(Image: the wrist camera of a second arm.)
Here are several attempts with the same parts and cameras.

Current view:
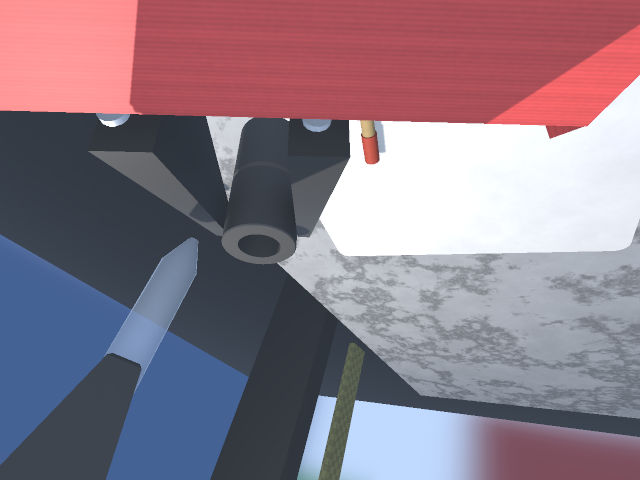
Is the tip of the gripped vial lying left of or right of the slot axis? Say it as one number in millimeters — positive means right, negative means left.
-20
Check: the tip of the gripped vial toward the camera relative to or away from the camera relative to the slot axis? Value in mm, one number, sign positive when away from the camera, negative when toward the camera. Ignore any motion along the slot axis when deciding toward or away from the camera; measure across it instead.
-2
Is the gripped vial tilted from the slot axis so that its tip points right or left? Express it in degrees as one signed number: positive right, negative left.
+15
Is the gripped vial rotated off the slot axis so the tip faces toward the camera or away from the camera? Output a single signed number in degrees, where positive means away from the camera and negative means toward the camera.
-10
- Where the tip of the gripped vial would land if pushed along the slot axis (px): (195, 232)

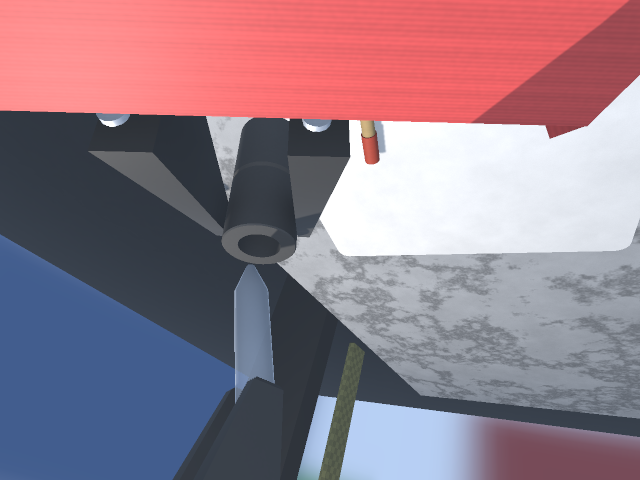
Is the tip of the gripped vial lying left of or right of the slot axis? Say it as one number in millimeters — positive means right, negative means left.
-2
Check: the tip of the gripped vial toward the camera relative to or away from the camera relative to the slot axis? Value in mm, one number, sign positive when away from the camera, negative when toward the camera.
+6
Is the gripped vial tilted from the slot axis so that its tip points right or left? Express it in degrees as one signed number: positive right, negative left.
-8
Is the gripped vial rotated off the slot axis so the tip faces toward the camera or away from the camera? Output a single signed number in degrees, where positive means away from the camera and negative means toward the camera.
+3
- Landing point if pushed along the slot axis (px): (251, 255)

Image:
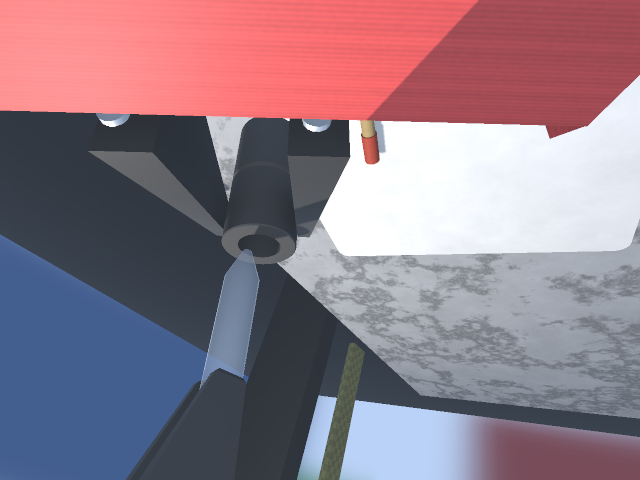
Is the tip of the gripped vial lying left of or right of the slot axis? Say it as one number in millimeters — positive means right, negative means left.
-3
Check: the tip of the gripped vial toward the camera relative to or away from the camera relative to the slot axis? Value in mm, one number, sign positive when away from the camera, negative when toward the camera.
-1
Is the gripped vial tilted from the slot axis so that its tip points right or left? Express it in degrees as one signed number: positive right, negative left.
+3
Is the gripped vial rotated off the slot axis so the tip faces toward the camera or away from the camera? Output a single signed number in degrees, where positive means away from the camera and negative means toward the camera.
-6
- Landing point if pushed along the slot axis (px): (248, 244)

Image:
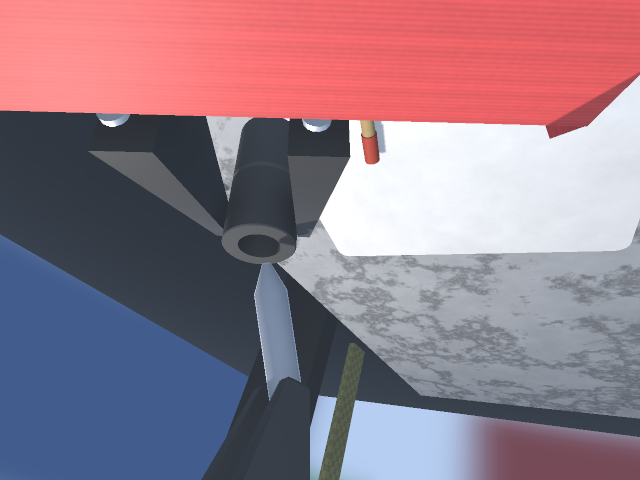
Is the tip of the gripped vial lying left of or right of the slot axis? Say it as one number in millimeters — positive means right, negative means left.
+3
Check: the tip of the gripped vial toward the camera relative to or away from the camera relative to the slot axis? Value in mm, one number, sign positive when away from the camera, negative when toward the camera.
+1
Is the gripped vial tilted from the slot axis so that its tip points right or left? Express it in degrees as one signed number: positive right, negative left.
-14
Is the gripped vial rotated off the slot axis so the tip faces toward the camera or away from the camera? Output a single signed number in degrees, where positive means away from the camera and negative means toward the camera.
-27
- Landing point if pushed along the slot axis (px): (267, 248)

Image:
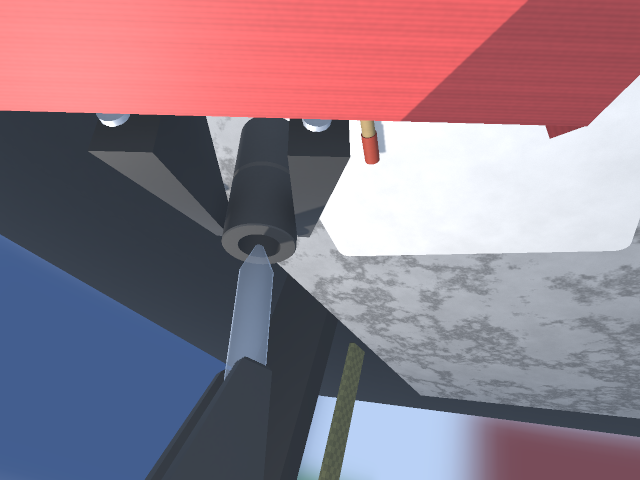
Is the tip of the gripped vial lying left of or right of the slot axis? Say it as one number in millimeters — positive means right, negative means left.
0
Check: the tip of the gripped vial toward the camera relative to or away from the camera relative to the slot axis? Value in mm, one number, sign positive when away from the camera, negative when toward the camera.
0
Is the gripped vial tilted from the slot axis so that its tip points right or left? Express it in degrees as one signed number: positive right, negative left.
0
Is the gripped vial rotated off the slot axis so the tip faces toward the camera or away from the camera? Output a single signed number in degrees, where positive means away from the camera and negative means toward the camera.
0
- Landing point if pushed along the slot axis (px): (259, 246)

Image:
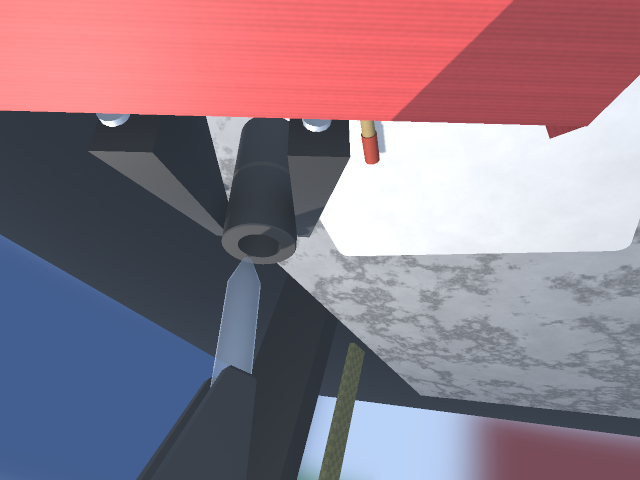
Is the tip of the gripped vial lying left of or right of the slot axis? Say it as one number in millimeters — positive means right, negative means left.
-3
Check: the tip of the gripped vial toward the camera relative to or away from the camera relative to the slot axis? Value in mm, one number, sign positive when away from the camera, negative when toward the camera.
+7
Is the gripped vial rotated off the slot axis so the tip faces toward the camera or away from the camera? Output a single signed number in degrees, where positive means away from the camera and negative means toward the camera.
+2
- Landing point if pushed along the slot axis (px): (247, 256)

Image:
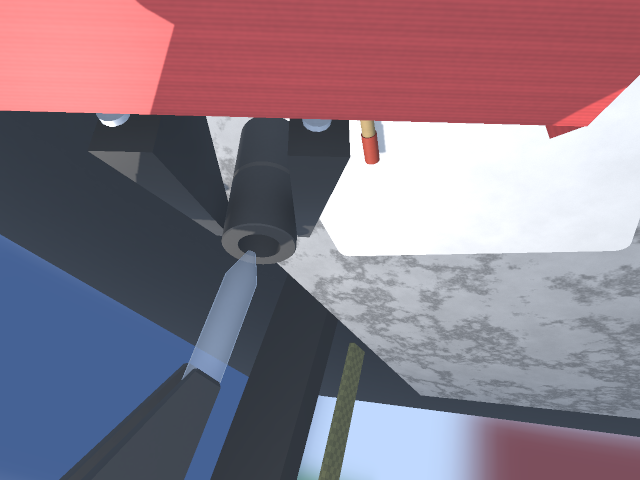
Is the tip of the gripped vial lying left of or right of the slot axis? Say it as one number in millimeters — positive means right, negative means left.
-2
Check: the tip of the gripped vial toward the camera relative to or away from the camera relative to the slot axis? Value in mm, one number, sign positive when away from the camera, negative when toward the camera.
+2
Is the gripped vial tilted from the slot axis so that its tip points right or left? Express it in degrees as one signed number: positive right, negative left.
+14
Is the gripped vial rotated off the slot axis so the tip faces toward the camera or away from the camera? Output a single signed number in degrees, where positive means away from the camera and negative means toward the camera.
-15
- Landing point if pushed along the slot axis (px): (252, 249)

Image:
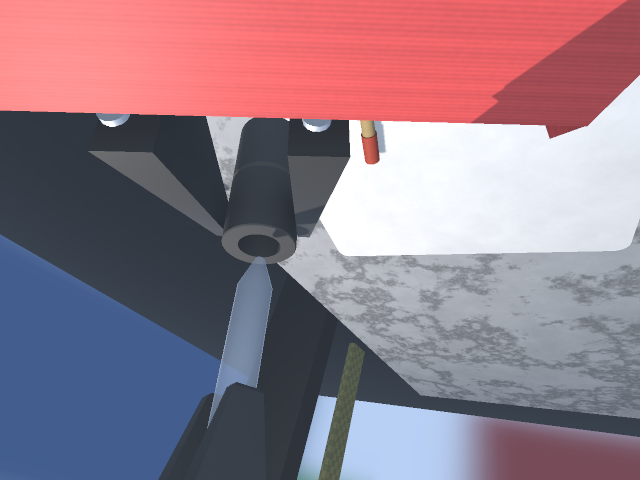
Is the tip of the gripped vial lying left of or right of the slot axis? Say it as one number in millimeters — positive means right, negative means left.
+1
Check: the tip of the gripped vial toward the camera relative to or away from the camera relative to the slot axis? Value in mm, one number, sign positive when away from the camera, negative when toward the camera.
-2
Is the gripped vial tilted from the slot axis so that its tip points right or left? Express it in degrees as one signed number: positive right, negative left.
+4
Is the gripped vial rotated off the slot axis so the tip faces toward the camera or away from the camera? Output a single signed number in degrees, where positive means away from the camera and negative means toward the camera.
-8
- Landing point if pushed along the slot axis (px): (261, 243)
